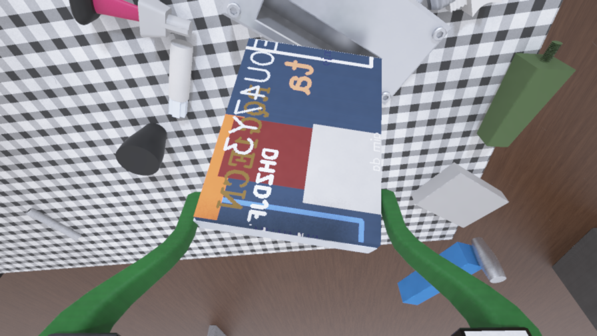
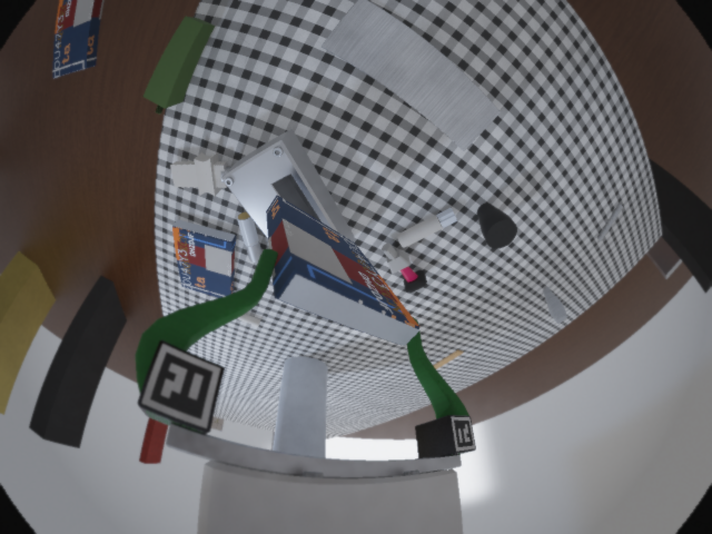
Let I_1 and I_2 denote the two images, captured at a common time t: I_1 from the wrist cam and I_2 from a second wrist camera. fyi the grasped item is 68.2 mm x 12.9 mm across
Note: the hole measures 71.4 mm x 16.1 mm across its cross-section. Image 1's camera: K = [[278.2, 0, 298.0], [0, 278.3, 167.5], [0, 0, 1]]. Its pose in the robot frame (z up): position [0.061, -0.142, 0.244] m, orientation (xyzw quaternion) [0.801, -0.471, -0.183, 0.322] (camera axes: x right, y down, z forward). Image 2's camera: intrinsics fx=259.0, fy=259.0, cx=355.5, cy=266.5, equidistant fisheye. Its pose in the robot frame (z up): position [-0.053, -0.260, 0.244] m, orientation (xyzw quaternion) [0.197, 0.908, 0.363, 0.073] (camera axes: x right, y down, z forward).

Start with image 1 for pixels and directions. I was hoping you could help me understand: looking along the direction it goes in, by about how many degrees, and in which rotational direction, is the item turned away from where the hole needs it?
24° counterclockwise
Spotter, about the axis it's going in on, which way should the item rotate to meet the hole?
Clockwise
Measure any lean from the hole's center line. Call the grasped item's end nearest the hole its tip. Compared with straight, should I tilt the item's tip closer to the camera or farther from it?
Farther from the camera.
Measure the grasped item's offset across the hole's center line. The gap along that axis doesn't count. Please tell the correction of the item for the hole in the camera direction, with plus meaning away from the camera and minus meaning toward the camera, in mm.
-3.1 mm
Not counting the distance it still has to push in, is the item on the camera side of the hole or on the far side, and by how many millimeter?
On the far side, 3.1 mm.
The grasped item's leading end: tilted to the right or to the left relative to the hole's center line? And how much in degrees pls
12 deg right
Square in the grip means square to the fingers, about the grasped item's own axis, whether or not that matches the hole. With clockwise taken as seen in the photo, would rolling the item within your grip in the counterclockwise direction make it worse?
No
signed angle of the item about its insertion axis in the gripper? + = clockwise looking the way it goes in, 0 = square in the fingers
+4°
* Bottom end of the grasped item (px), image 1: (314, 56)
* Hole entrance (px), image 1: (321, 40)
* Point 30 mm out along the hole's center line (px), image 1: (325, 62)
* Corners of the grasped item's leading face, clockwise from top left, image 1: (250, 38), (380, 58), (373, 73), (252, 55)
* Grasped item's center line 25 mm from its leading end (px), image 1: (308, 93)
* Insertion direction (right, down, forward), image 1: [-0.01, -0.69, 0.73]
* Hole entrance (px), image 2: (306, 218)
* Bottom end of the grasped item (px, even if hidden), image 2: (312, 227)
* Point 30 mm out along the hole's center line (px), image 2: (300, 243)
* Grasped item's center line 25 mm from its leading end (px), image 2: (320, 241)
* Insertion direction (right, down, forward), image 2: [-0.01, -0.69, 0.73]
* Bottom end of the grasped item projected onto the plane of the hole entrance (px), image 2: (314, 217)
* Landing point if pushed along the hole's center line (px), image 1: (313, 48)
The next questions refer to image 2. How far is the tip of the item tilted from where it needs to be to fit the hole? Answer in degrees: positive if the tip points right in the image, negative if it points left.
-15°
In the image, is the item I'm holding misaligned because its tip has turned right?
No
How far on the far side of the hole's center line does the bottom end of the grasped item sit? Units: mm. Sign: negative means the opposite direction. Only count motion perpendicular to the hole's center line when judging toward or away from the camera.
-2.4
